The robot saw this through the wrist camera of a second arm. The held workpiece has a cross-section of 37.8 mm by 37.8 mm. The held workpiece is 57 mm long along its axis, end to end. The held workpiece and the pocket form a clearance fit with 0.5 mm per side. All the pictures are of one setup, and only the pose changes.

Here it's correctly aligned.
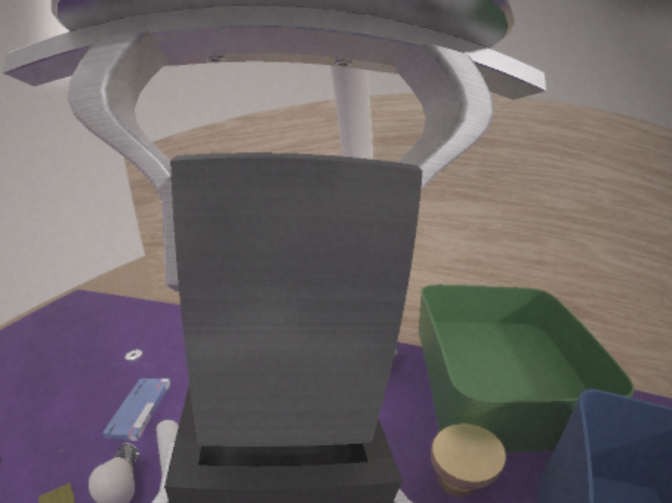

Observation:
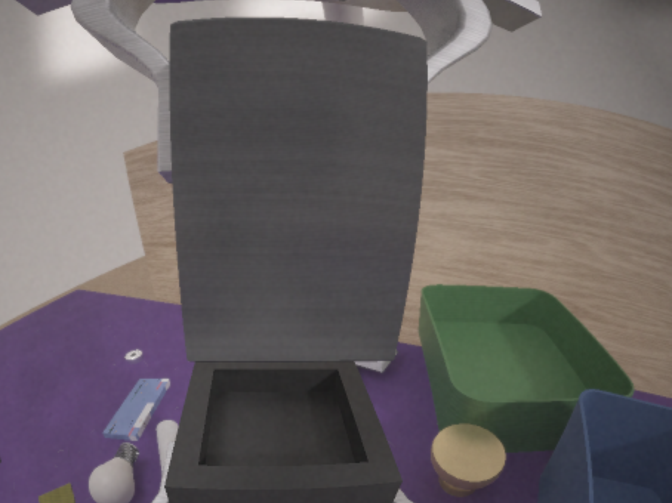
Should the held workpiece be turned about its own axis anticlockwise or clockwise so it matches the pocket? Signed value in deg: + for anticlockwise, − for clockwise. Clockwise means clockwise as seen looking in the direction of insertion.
0
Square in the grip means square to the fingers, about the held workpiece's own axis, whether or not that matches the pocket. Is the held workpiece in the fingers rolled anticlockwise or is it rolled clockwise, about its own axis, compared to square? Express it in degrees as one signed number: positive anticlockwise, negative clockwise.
0

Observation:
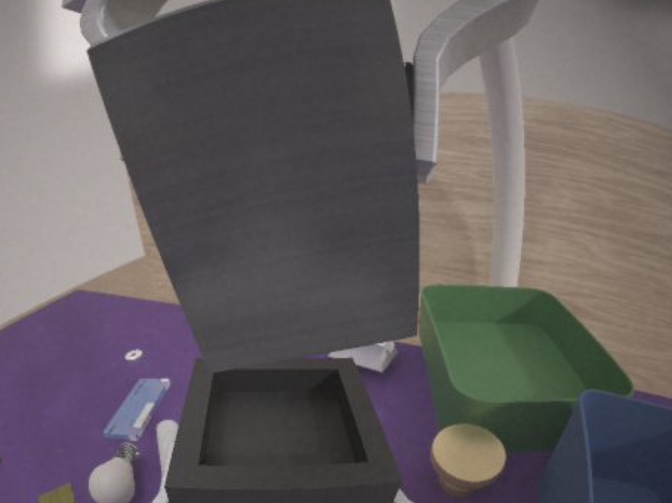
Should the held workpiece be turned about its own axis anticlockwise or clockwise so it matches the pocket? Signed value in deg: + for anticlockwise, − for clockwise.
2
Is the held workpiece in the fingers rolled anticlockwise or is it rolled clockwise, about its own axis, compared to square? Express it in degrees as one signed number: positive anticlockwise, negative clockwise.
26

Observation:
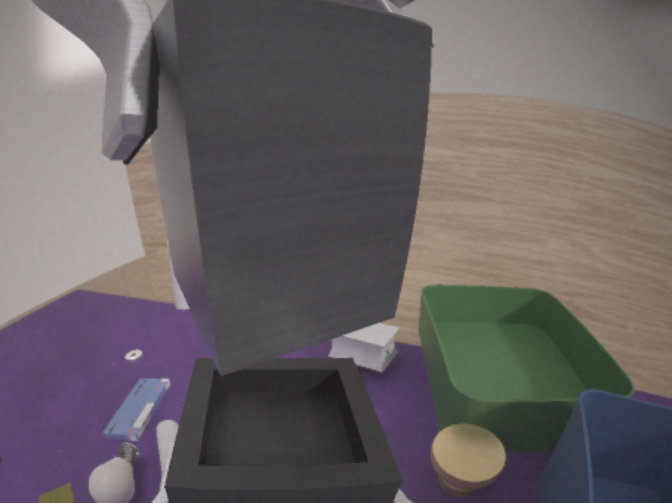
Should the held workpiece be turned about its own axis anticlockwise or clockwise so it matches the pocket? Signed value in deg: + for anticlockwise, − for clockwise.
-22
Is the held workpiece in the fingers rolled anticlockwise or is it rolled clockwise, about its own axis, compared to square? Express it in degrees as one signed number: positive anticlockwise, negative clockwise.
-7

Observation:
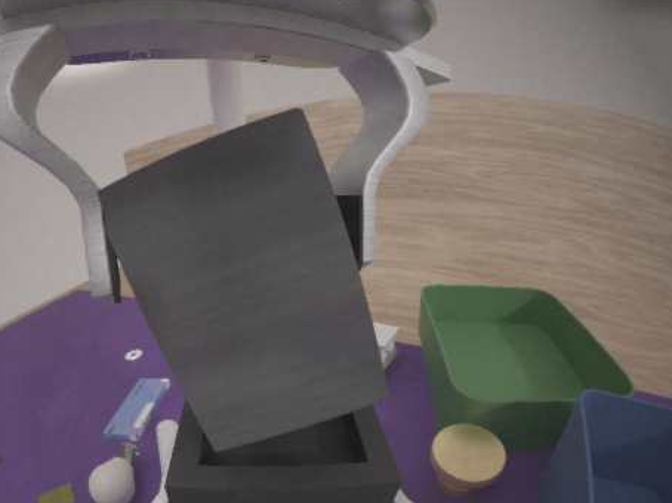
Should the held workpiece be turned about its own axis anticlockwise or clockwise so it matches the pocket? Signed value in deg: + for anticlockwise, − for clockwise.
-1
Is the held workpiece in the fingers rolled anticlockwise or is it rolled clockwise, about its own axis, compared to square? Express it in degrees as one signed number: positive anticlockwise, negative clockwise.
-23
